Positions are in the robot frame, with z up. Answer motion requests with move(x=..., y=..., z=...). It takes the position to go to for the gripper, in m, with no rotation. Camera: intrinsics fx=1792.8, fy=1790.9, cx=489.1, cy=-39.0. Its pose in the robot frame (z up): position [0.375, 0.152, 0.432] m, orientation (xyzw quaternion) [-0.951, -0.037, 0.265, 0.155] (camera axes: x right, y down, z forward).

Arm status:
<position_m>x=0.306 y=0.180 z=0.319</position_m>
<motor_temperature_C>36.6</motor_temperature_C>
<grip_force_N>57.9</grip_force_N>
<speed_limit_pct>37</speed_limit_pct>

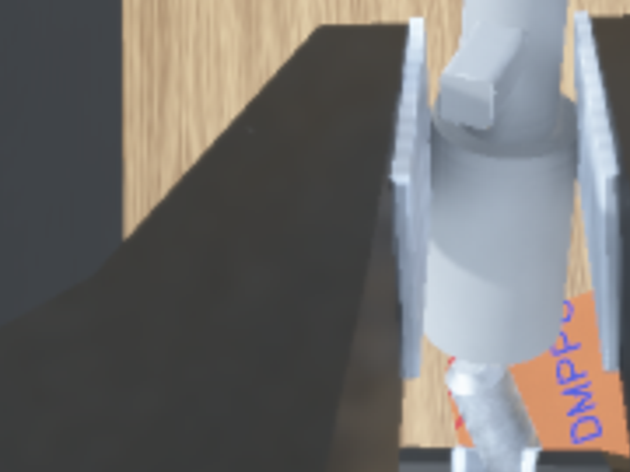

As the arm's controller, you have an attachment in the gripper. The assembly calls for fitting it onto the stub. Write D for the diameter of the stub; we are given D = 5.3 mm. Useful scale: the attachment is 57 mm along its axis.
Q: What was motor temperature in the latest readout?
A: 36.6 C
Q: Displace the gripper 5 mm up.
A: move(x=0.306, y=0.180, z=0.324)
